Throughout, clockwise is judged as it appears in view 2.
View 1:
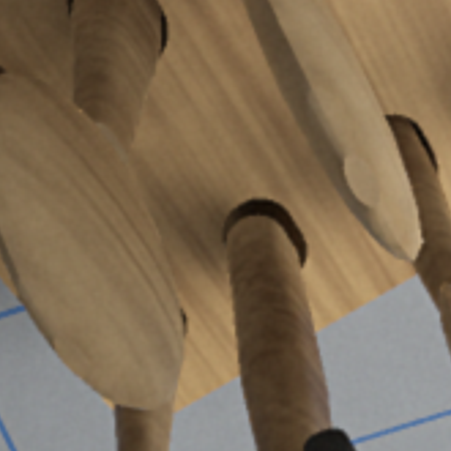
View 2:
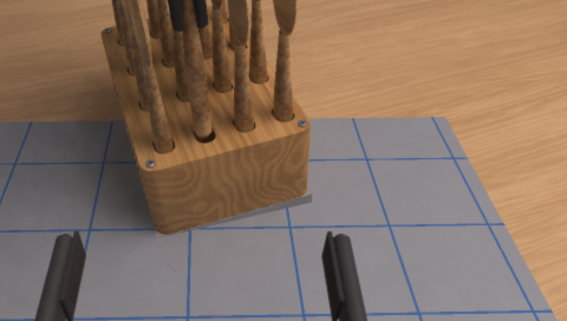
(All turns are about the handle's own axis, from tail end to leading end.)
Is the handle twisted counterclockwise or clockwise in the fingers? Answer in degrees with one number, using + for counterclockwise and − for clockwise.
6
